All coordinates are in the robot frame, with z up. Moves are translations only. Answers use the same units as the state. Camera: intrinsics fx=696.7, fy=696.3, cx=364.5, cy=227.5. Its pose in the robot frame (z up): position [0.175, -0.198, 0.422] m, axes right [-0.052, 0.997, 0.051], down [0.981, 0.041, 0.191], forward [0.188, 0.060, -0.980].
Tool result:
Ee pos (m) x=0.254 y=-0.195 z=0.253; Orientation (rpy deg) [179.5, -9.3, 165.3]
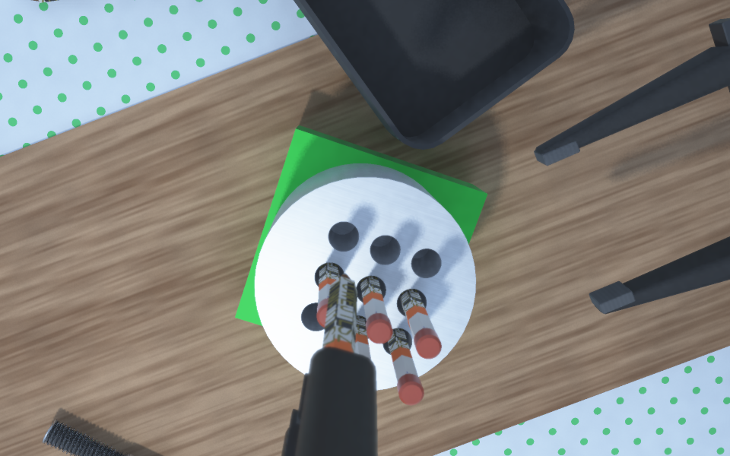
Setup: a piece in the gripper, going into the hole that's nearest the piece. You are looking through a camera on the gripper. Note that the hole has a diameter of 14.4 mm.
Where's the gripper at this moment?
x=0.254 y=-0.195 z=0.253

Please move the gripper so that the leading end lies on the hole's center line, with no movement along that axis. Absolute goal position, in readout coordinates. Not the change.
x=0.253 y=-0.194 z=0.253
